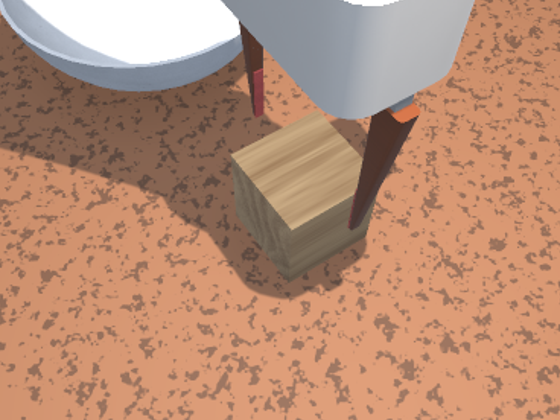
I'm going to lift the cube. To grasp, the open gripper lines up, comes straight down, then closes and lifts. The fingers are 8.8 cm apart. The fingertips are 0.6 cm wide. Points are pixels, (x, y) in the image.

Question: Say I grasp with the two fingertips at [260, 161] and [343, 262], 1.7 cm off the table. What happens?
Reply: It's held firmly, and lifts cleanly.
